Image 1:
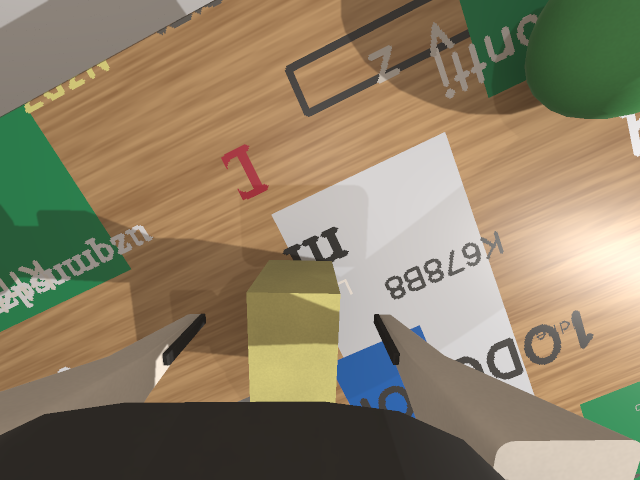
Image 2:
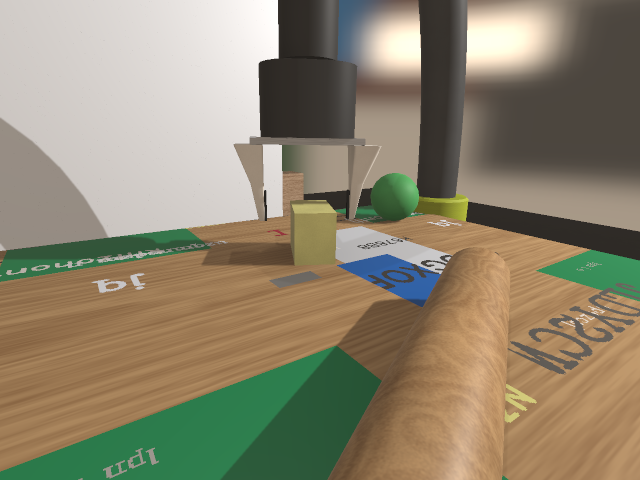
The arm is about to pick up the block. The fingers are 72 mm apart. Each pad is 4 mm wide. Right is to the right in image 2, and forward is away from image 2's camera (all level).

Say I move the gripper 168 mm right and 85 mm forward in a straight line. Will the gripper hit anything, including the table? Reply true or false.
true
